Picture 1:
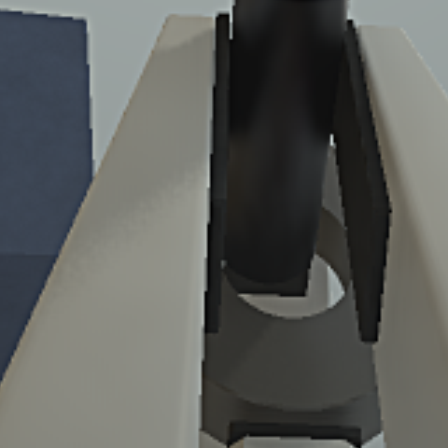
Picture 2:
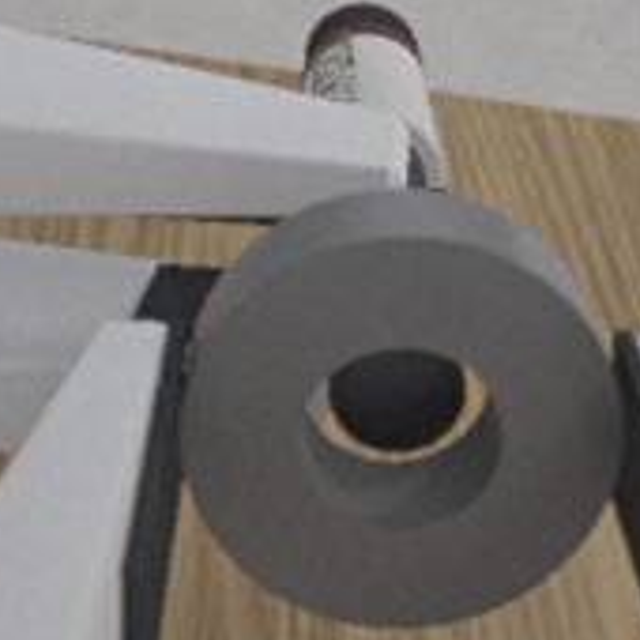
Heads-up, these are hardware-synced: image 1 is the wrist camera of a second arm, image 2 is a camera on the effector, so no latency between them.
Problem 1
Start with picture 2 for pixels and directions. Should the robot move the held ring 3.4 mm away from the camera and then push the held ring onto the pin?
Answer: Yes. It's already straight, so go ahead.
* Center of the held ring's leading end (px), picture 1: [286, 251]
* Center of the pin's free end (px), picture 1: [265, 235]
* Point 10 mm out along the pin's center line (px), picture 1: [259, 284]
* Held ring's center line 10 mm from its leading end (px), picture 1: [280, 298]
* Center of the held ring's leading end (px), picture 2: [394, 377]
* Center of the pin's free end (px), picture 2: [397, 392]
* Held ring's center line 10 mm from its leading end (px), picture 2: [401, 437]
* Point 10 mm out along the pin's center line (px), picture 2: [403, 452]
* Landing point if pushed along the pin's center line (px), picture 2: [393, 365]
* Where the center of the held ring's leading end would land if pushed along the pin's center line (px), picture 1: [287, 240]
